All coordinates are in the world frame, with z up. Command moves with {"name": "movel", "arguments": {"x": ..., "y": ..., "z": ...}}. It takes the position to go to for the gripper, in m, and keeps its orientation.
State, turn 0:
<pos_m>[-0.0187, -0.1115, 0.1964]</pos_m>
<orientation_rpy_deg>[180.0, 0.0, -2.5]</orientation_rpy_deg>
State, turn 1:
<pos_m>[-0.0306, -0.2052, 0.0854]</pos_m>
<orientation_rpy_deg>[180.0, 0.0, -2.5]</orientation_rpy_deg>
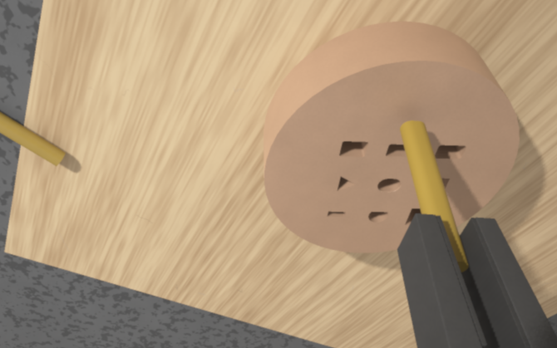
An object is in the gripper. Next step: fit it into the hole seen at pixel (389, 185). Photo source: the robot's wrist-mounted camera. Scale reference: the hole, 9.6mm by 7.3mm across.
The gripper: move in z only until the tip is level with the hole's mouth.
{"name": "movel", "arguments": {"x": -0.0306, "y": -0.2052, "z": 0.0800}}
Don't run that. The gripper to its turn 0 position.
{"name": "movel", "arguments": {"x": -0.0187, "y": -0.1115, "z": 0.1964}}
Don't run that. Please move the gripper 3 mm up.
{"name": "movel", "arguments": {"x": -0.0306, "y": -0.2052, "z": 0.0884}}
